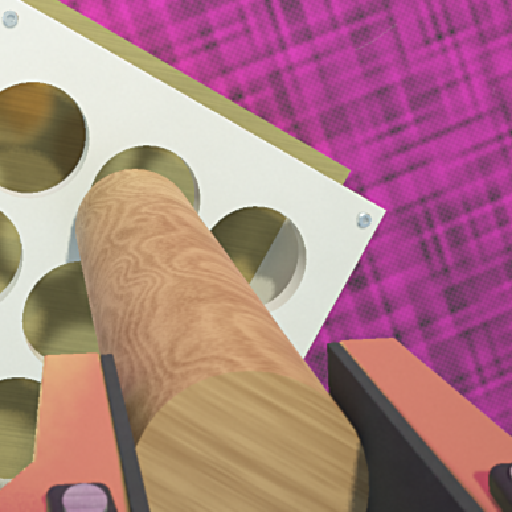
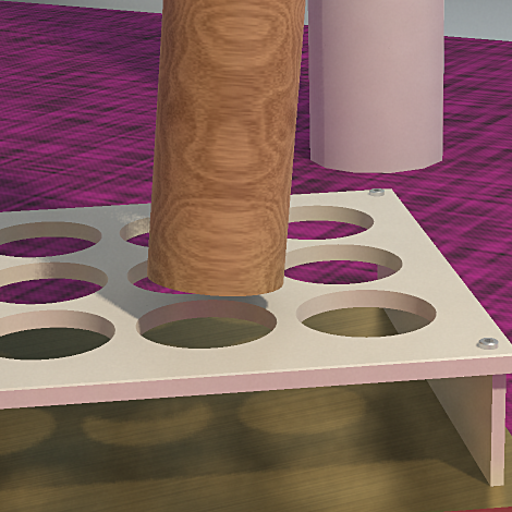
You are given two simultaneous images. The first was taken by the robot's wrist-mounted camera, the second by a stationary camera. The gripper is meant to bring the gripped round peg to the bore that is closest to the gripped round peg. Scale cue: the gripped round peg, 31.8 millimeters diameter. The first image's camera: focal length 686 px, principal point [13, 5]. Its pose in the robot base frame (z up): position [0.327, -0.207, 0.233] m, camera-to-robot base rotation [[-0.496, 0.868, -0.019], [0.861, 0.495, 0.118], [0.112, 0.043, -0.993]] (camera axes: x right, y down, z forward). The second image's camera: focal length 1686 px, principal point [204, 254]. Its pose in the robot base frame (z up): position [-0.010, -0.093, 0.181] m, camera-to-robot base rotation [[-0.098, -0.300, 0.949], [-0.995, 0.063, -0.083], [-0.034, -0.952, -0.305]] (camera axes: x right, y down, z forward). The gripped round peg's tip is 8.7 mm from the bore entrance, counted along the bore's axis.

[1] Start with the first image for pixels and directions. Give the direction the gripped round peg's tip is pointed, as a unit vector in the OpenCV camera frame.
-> [0.01, -0.05, 1.00]
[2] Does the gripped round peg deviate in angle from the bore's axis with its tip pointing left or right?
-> right
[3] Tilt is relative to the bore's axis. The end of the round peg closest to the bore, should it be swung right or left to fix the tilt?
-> It should be swung left.
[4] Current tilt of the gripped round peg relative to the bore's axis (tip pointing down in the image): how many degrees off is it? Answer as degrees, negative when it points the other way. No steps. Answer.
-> 0
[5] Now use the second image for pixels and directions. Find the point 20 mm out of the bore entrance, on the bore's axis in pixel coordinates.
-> [203, 240]
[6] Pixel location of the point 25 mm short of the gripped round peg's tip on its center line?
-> [222, 172]
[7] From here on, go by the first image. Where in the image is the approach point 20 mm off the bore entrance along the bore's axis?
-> [168, 228]
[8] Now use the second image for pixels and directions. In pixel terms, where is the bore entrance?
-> [206, 323]
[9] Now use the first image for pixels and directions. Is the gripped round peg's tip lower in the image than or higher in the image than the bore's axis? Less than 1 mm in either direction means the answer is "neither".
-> lower
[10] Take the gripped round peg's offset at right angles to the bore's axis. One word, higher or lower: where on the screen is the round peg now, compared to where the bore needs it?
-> lower
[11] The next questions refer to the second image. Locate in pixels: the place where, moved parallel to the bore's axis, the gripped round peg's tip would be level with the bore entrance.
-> [216, 313]
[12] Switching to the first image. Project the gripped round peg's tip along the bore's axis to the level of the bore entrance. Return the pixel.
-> [125, 216]
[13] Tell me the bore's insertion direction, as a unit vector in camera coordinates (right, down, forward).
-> [-0.11, -0.04, 0.99]
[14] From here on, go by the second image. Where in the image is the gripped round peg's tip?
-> [215, 278]
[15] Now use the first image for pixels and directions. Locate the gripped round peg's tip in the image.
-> [134, 227]
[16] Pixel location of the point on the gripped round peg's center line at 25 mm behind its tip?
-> [152, 267]
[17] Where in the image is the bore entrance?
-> [144, 202]
